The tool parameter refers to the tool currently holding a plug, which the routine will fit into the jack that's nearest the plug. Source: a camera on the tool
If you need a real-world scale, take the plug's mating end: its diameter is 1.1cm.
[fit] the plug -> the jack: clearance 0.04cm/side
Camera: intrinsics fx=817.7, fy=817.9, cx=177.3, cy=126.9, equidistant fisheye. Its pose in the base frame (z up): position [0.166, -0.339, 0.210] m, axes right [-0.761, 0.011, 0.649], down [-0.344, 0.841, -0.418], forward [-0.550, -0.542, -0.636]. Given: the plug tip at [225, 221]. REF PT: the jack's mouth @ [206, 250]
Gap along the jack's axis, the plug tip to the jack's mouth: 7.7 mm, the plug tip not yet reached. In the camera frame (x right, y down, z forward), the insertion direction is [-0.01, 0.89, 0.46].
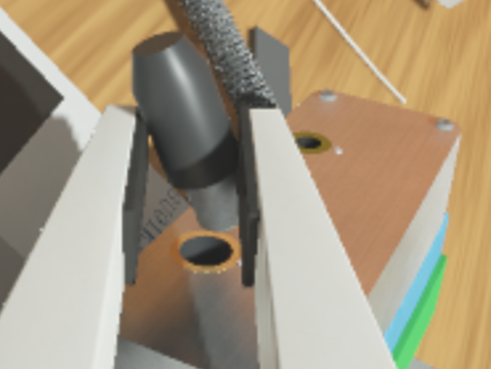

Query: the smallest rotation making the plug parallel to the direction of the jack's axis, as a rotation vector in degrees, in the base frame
[-7, -17, -7]

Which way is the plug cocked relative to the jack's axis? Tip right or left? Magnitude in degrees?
19.9 deg right

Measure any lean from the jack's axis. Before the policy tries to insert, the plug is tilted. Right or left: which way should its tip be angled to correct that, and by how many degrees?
Left, 19.9 degrees

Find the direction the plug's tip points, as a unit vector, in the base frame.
[-0.77, 0.49, -0.41]

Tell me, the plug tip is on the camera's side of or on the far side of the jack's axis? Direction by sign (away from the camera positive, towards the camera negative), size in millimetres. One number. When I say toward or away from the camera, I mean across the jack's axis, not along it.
0.4

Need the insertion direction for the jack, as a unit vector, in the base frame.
[-0.55, 0.50, -0.67]
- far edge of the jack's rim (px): [207, 235]
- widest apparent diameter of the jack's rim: 54 px
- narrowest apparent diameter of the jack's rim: 31 px
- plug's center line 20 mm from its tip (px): [195, 142]
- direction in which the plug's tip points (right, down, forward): [0.33, 0.85, 0.42]
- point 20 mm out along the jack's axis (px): [209, 171]
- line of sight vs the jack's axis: 54.3 deg
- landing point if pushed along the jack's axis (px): [223, 250]
